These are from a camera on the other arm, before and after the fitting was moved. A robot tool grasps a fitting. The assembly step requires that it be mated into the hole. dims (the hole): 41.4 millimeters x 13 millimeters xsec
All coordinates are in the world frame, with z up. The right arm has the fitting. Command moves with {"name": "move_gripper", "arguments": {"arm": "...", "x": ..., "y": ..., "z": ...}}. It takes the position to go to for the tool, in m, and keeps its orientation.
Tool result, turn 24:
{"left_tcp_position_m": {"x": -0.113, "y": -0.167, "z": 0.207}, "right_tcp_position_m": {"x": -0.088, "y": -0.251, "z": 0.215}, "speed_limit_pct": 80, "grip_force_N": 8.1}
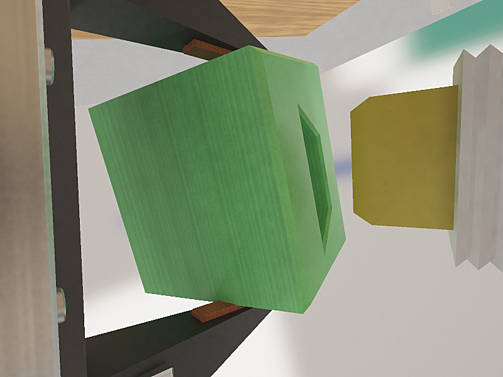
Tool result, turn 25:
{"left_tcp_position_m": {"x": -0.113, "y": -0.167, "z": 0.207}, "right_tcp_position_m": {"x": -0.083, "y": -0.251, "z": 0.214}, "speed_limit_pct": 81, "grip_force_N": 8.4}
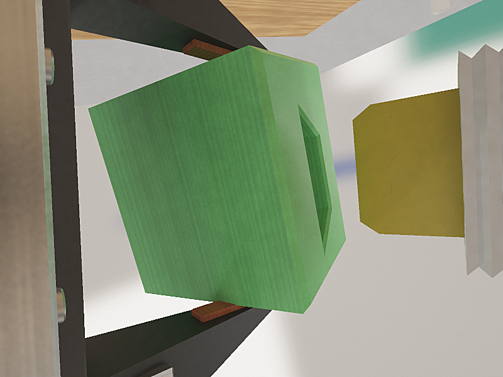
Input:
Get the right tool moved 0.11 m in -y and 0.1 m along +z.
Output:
{"name": "move_gripper", "arguments": {"arm": "right", "x": -0.083, "y": -0.361, "z": 0.314}}
